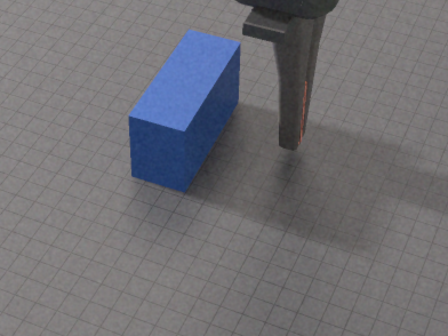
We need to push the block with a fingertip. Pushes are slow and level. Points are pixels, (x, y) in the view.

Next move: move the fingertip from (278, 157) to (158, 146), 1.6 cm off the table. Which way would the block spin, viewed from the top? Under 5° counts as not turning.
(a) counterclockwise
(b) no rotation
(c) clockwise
c
